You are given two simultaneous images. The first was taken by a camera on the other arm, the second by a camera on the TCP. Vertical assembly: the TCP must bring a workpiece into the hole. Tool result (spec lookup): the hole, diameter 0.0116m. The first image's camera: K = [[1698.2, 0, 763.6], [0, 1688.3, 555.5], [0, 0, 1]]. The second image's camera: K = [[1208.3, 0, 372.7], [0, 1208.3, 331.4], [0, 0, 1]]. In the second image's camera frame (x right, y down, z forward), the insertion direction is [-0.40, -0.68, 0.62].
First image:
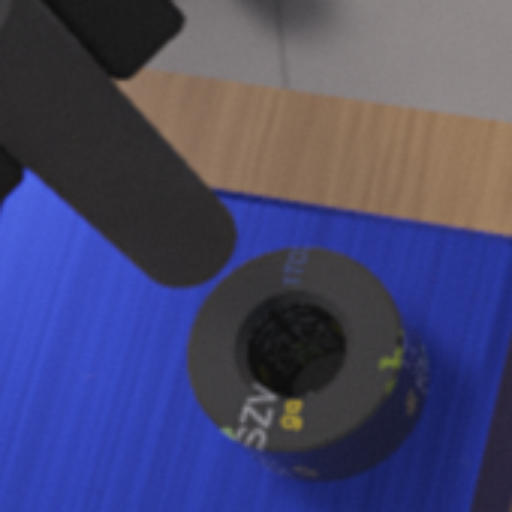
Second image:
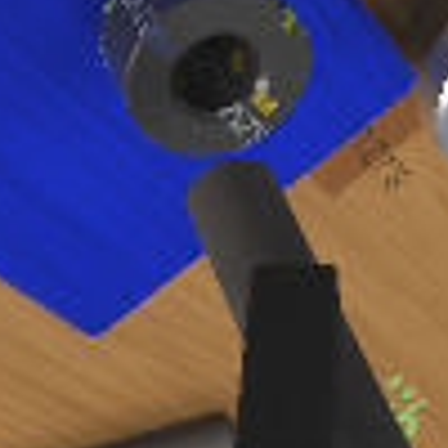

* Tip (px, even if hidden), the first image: [191, 245]
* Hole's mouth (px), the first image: [293, 346]
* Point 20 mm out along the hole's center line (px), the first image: [233, 279]
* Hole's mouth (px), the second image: [221, 78]
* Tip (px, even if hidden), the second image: [228, 186]
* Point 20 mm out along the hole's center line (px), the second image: [275, 171]
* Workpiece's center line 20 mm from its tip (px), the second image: [283, 305]
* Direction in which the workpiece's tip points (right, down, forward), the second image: [-0.36, -0.71, 0.61]
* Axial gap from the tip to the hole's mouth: 20 mm
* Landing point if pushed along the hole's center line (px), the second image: [177, 90]
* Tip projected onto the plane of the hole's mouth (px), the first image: [256, 316]

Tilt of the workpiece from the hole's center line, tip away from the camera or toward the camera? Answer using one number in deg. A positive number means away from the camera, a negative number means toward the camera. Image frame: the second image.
-1

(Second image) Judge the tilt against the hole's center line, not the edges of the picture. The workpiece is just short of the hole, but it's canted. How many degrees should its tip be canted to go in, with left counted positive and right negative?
+2°

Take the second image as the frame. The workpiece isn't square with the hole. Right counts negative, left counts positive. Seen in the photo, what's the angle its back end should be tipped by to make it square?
-2°

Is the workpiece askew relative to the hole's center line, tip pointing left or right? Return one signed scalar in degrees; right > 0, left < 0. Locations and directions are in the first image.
2

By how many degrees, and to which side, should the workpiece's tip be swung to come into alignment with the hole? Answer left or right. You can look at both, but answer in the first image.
2 degrees, left
